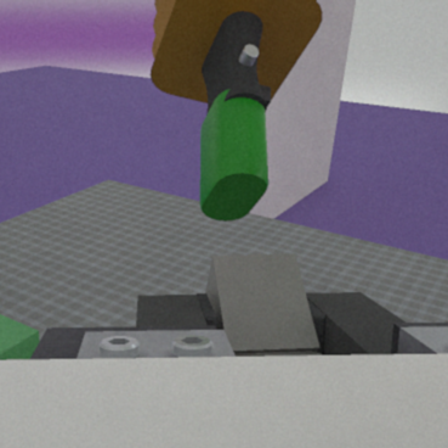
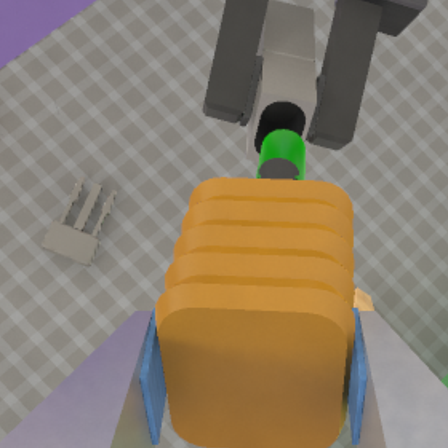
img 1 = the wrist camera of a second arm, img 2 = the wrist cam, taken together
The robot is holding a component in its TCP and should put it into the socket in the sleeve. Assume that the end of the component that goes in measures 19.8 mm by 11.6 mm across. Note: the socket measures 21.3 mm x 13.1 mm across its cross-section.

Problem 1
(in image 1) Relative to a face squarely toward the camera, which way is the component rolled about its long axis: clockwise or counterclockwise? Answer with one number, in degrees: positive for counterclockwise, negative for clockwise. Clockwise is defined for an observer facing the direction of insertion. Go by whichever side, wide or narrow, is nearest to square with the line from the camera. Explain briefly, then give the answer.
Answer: Across its tip, its midline runs from [209, 193] to [256, 203]
Square to the camera, that would run from [207, 199] to [259, 197]
So it's rolled about 23° counterclockwise
Answer: 23
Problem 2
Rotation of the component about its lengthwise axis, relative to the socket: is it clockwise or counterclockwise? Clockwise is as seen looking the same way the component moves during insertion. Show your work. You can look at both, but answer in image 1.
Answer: Across its tip, its midline runs from [209, 193] to [256, 203]
Matched to the socket, that would run from [207, 197] to [258, 200]
So it's rolled about 13° counterclockwise
Answer: Counterclockwise
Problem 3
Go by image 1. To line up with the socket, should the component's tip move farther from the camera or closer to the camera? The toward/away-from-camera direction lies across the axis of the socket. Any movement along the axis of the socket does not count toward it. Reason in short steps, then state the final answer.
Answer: Image 1: tip at [233, 198], socket at [243, 291]
Image 2: tip at [283, 162], socket at [279, 132]
Let g be the gap along the axis, d the offset away from image 1's camera, and s the offset to the right in image 1
s ≈ 1.5 mm
In image 1 it looks 20.0 mm out along the axis: 0.83 g - 0.56 d = 20.0
In image 2 it looks 7.7 mm out along the axis: 0.6 g + 0.71 d - 0.37 s = 7.7
Solving: g = 20.3 mm, d = -5.6 mm
Answer: Farther
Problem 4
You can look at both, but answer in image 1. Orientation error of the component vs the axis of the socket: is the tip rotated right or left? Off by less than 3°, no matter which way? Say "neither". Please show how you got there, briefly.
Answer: Tip at [233, 198]
50 mm back along its center line: [230, 31]
If it were straight, that would be at [206, 61]
The difference has a component of 28.8 px right
At about 3.94 px/mm, that's 28.8 / 3.94 = 7.3 mm
Its back end leans asin(7.3 / 50) = 8° that way, so its tip points left
Answer: Left
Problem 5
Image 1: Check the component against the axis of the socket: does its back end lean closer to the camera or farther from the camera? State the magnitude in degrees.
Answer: 9° closer
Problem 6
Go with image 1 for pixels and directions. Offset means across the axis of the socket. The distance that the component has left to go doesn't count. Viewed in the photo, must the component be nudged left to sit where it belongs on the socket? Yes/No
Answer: Yes
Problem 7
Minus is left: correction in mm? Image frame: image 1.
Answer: -1.5 mm
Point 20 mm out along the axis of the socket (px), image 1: [229, 218]
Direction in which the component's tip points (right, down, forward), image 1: [-0.05, 0.91, -0.42]
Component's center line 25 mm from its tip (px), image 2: [277, 212]
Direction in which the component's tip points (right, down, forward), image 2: [0.07, -0.67, 0.74]
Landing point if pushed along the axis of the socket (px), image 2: [284, 116]
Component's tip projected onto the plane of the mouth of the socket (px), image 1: [248, 274]
